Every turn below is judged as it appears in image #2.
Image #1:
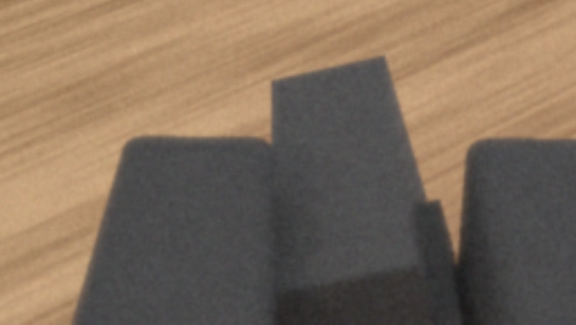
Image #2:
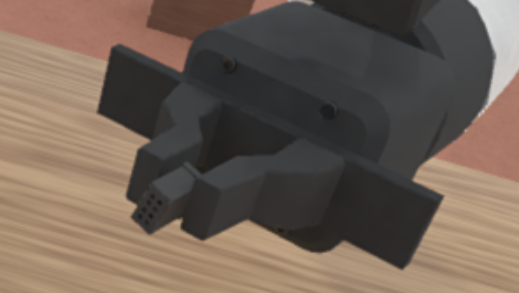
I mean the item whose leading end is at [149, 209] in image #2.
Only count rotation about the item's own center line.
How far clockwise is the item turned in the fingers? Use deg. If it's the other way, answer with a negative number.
+16
